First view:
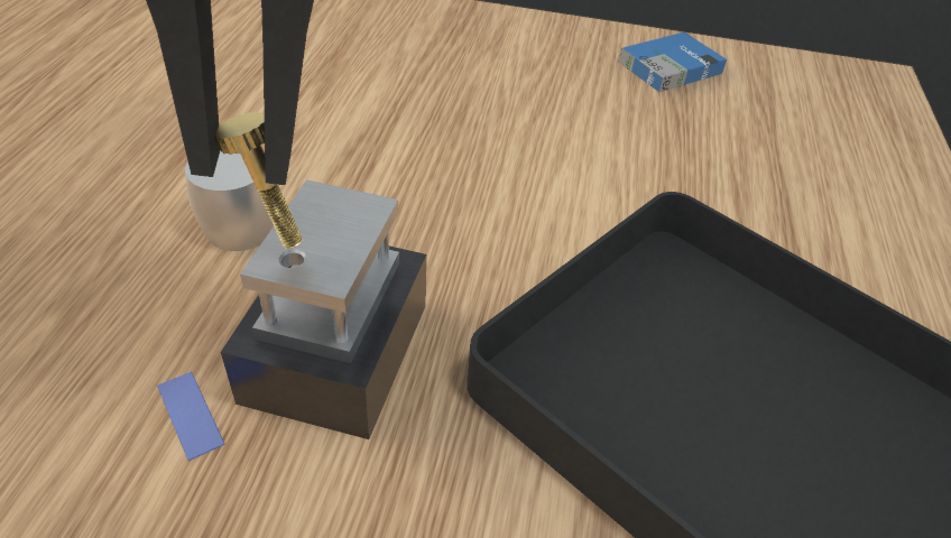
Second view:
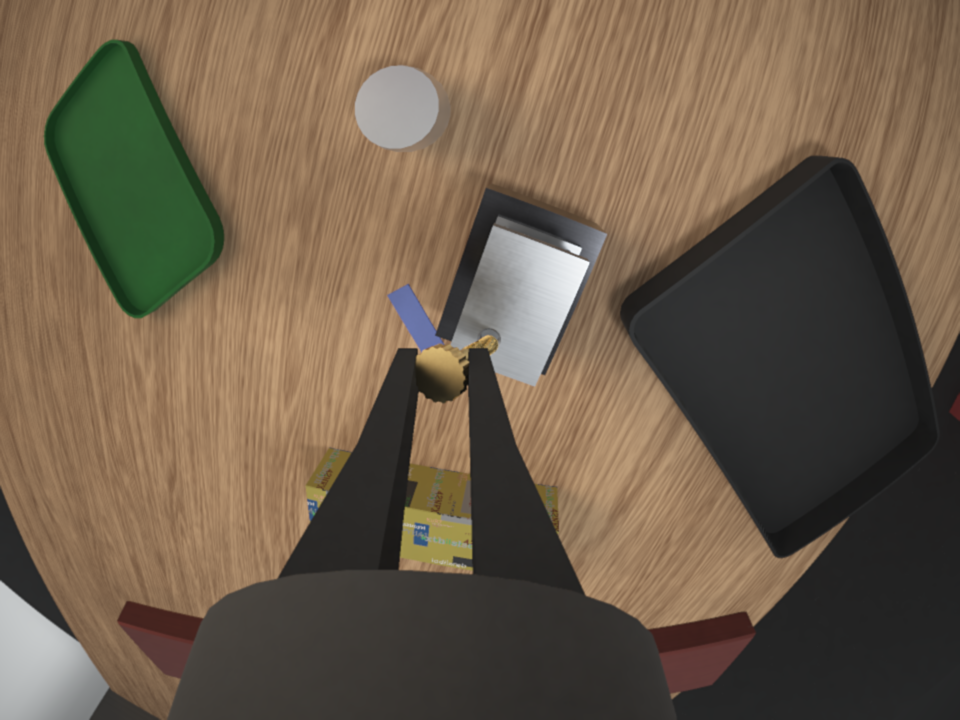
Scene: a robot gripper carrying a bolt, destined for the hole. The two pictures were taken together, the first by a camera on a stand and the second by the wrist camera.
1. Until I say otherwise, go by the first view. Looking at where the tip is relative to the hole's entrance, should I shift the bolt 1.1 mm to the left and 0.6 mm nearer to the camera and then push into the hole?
Not yet. Swing the bolt's tail end 13.2° to the right and 12.2° nearer to the camera, pivoting on its tip. Then make that move, and slide it straight in.
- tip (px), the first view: (292, 242)
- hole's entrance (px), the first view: (292, 258)
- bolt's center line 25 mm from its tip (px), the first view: (267, 187)
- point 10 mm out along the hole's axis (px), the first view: (289, 239)
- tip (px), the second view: (489, 344)
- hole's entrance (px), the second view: (489, 339)
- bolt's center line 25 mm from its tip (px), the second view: (467, 358)
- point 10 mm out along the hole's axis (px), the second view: (487, 348)
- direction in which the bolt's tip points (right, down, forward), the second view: [0.38, -0.23, 0.90]
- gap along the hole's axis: 7.5 mm
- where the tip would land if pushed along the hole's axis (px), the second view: (491, 337)
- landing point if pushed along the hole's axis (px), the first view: (295, 257)
